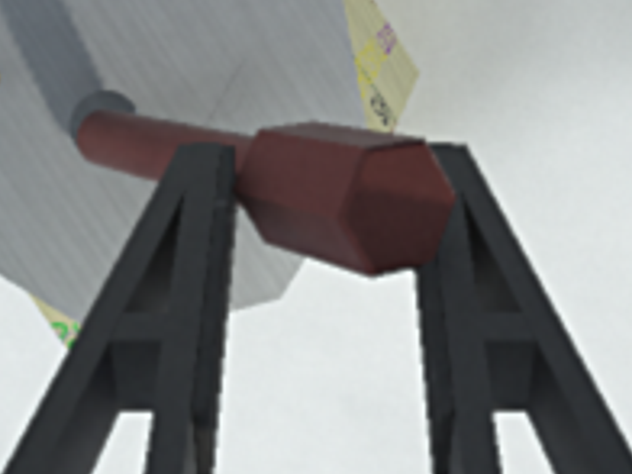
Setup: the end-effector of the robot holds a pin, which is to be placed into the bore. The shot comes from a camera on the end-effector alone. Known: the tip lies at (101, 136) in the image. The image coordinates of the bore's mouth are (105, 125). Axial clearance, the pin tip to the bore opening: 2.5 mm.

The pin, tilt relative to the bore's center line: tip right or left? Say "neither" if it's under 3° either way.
left

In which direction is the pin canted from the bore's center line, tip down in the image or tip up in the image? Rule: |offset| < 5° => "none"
none

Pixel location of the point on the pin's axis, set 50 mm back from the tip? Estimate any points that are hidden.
(287, 180)

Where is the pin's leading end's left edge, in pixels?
(79, 138)

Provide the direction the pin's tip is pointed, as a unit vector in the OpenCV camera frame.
[-0.54, 0.04, 0.84]

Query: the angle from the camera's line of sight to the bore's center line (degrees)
7°

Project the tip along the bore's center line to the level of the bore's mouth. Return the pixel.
(100, 134)

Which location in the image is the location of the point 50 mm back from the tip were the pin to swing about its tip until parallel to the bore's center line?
(130, 196)

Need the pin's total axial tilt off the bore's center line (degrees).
19°
